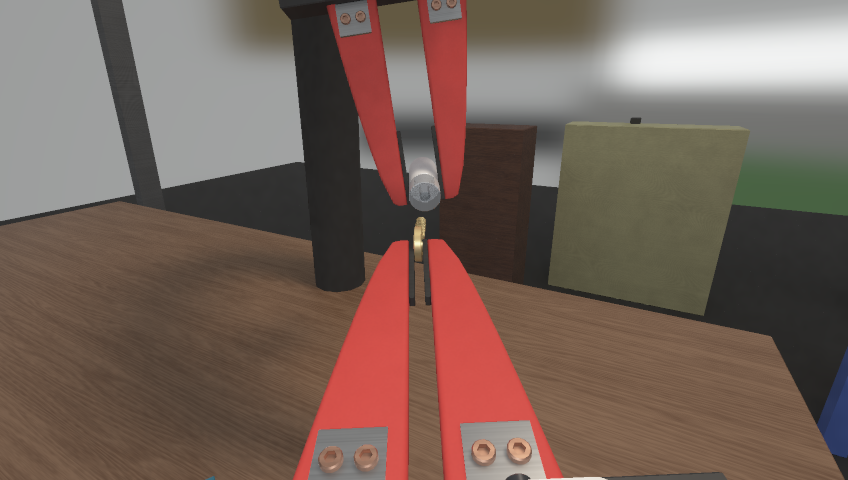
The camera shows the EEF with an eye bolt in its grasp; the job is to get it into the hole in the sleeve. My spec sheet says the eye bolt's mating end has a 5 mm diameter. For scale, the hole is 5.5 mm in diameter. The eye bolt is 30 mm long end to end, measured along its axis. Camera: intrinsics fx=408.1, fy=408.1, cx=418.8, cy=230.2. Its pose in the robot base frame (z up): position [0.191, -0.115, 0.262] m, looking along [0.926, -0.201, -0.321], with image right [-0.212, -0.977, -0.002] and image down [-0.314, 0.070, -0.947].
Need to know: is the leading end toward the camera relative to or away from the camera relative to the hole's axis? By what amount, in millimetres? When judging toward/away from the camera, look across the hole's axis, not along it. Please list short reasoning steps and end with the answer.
Leading end at (421, 221), hole at (424, 197)
Gap along the axis ≈ 23.6 mm
Pushed straight in, it lands at (420, 201)
Its miss has a component of 4.3 px away from the camera
Scale that way ≈ 1.71 px/mm
Offset = 4.3 / 1.71 = 2.5 mm
So: away, 2.5 mm
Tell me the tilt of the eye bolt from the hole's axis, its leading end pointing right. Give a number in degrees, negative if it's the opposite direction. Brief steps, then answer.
Leading end at (421, 221)
30 mm back along its center line: (417, 252)
If it were straight, that would be at (422, 252)
The difference has a component of 5.3 px left
At about 2.36 px/mm, that's 5.3 / 2.36 = 2.2 mm
Its rear end leans asin(2.2 / 30) = 4° that way, so its leading end points right
So: 4
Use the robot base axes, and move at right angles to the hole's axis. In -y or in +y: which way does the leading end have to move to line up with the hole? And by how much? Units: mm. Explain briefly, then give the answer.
Move right ≈ 2.7 mm, along [-0.20, -0.98, 0.06]
Move away from the camera ≈ -2.5 mm, along [0.14, -0.09, -0.99]
y: 2.7 × -0.98 + -2.5 × -0.09 = -2.4 mm
So: -y, 2.4 mm
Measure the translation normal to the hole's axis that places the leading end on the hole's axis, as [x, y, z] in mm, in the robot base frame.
[-0.9, -2.4, 2.6]
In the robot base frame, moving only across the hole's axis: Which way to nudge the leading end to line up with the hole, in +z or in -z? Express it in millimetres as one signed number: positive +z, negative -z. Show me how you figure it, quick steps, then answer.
Move right ≈ 2.7 mm, along [-0.20, -0.98, 0.06]
Move away from the camera ≈ -2.5 mm, along [0.14, -0.09, -0.99]
z: 2.7 × 0.06 + -2.5 × -0.99 = 2.6 mm
So: 2.6
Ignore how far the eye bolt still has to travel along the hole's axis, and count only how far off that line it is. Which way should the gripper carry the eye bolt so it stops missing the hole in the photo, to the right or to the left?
It should carry it to the right.
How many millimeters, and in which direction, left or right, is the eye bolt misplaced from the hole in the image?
2.7 mm, left
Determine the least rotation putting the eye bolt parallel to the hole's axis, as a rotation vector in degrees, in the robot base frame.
[-1, 0, 4]
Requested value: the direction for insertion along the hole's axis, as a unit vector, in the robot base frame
[0.97, -0.19, 0.15]
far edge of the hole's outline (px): (425, 201)
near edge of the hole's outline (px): (424, 192)
